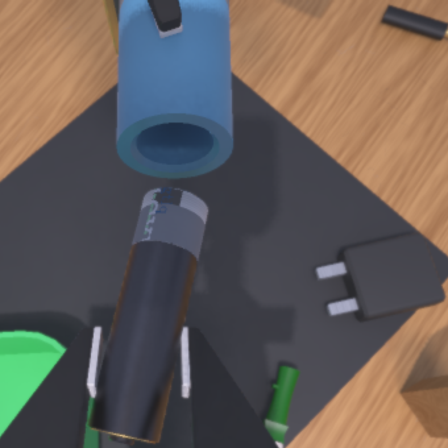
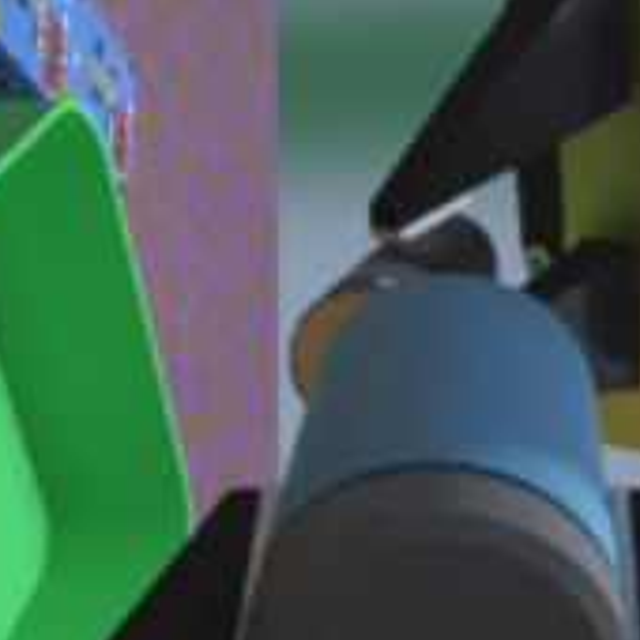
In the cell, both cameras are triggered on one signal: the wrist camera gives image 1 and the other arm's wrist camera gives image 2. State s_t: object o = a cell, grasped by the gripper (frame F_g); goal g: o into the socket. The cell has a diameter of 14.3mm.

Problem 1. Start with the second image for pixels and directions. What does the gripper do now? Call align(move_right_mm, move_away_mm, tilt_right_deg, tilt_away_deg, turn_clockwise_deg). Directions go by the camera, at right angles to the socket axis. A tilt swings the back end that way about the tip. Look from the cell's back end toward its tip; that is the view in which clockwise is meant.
align(7.9, -1.5, -7, -11, 0)
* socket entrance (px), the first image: x=174, y=149
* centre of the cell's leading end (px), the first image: x=176, y=205
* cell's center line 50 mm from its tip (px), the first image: x=122, y=435
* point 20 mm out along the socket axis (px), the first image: x=175, y=244
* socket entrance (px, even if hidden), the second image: x=453, y=405
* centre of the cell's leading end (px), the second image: x=366, y=363
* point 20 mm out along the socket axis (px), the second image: x=461, y=308
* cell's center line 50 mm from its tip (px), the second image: x=442, y=266
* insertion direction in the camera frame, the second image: [0.00, 0.50, -0.87]
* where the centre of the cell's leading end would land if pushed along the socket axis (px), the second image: x=357, y=407
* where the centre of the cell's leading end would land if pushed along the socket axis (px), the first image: x=176, y=170
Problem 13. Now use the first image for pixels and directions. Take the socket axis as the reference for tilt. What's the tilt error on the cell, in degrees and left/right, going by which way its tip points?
12° right
